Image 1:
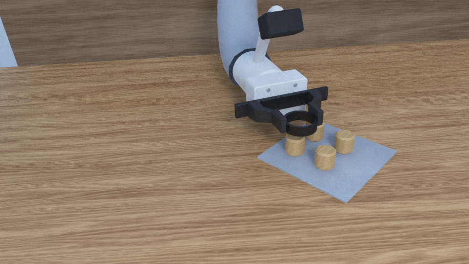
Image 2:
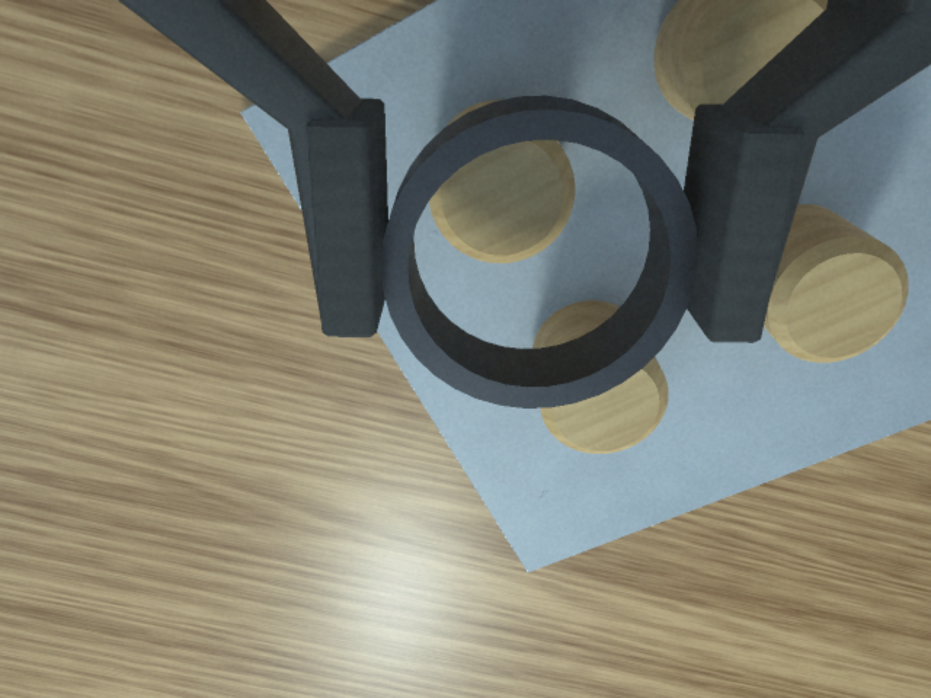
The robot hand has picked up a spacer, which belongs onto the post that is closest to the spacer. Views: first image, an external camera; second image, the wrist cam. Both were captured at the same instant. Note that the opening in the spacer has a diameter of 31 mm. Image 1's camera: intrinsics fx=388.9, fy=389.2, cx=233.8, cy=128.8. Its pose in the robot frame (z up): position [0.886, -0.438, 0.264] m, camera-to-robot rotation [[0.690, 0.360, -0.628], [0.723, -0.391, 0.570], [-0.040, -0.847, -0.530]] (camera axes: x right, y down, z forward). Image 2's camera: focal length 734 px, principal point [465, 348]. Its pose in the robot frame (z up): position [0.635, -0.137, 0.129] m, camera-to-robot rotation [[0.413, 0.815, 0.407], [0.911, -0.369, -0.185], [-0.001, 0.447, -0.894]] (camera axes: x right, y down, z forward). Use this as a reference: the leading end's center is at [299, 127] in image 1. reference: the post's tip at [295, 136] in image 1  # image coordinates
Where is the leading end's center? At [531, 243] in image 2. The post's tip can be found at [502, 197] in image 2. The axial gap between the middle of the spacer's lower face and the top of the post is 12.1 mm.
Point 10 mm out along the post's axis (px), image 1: [295, 128]
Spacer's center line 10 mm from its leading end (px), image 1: [300, 119]
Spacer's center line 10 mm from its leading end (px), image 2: [538, 270]
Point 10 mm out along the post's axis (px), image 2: [505, 217]
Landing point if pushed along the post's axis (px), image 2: [524, 217]
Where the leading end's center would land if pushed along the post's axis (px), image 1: [299, 136]
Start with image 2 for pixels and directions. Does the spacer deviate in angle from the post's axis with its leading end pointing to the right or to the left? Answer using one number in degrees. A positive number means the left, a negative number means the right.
0
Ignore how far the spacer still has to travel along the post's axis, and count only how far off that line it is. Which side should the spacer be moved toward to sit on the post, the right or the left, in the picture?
left
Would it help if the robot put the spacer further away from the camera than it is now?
No
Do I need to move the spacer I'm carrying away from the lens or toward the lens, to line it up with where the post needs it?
I need to move it toward the lens.
